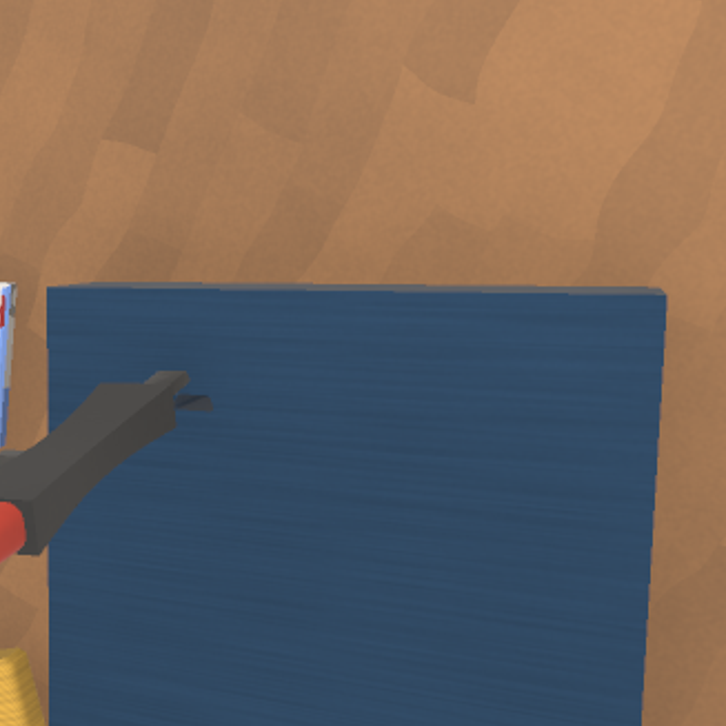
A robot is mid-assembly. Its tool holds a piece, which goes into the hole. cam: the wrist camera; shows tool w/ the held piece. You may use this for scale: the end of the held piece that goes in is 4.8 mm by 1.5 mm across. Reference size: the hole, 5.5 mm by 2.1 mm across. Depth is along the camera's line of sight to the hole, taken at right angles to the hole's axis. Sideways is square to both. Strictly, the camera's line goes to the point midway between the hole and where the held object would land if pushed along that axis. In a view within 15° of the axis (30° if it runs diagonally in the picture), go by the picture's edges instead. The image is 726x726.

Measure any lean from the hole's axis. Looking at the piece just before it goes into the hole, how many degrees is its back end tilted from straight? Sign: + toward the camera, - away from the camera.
-4°
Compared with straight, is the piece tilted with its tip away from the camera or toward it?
It's tilted with its tip toward the camera.
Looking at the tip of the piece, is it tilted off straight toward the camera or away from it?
Toward
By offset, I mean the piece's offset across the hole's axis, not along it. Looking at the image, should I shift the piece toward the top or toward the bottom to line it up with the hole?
Shift it toward the bottom of the image.
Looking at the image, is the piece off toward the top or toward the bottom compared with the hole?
It's off toward the top of the image.
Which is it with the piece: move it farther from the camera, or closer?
Move it closer to the camera, 1 mm.
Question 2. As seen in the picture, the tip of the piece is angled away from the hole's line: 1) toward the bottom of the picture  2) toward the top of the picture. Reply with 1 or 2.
2
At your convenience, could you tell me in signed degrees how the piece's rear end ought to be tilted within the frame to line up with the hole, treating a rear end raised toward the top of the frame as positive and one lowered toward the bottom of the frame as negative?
+8°
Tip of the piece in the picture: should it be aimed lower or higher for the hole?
lower
